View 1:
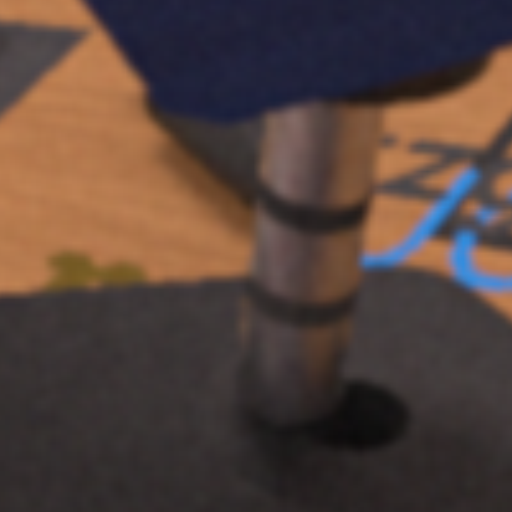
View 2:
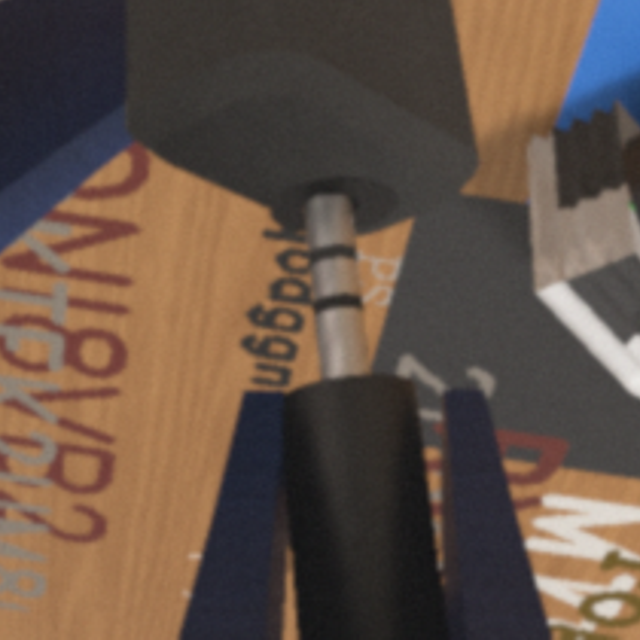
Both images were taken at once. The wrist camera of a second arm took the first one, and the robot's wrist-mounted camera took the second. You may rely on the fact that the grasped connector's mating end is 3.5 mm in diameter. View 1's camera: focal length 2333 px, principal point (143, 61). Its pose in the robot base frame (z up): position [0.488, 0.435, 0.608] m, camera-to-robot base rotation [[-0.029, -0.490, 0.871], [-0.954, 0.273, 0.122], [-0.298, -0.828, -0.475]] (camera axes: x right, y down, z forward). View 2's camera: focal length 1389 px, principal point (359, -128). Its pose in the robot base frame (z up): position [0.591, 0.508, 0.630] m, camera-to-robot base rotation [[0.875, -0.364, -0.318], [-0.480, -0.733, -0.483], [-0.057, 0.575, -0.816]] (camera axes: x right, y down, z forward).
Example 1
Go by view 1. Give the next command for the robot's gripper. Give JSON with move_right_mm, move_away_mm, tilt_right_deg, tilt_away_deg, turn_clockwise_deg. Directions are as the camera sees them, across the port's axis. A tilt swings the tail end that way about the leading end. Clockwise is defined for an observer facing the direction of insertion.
{"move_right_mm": 2.2, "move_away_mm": -0.2, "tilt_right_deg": -3, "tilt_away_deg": 0, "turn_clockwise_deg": 0}
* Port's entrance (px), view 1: (351, 415)
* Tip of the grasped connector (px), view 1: (285, 399)
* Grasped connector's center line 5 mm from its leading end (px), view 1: (303, 274)
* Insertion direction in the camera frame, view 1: [-0.03, 0.87, 0.49]
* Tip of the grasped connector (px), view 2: (326, 197)
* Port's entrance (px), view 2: (334, 206)
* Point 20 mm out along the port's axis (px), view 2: (361, 490)
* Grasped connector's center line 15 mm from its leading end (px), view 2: (349, 409)
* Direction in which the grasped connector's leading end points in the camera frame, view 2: [-0.11, -0.81, 0.57]
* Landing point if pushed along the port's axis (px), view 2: (326, 194)
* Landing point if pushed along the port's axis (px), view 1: (285, 405)
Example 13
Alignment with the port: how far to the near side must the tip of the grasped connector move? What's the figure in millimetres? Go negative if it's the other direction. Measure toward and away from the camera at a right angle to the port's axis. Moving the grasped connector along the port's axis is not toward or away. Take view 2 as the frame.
-2.1
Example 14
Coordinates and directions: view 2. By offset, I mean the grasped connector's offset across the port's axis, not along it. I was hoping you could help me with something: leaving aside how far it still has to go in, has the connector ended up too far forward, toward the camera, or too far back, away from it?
forward
